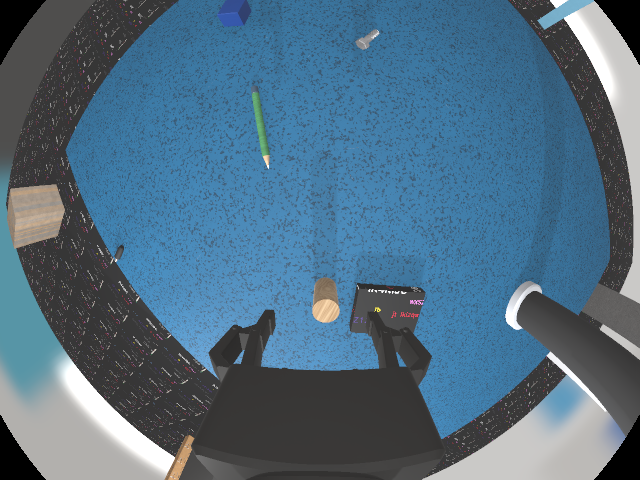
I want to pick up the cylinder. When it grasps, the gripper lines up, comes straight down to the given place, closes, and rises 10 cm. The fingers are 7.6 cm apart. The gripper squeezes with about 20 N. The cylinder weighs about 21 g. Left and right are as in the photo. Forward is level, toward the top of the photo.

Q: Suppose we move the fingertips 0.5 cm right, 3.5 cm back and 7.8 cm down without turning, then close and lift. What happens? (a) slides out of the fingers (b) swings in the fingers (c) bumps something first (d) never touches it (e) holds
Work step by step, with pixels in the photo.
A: Open fingertips: (294, 309) and (357, 309)
Their height above the table: 2.2 cm
Way in: clear.
The fingers overlap it by 3.9 cm from their tips.
They meet a corner or a slope.
That's too steep for friction to hold.
Answer: a

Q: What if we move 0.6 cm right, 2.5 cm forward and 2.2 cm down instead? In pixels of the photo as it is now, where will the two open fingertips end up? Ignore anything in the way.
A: (284, 281) and (370, 282)

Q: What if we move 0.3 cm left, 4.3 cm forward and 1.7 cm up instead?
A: (261, 278) and (370, 280)

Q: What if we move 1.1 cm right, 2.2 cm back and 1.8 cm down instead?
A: (292, 328) and (372, 328)

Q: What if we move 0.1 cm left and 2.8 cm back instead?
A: (276, 344) and (362, 345)

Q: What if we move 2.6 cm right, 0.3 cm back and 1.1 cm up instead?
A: (305, 329) and (398, 327)

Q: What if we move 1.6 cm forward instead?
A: (273, 300) and (368, 302)

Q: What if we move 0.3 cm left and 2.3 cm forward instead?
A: (269, 293) and (364, 295)

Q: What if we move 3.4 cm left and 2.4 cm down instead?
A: (246, 303) and (325, 306)
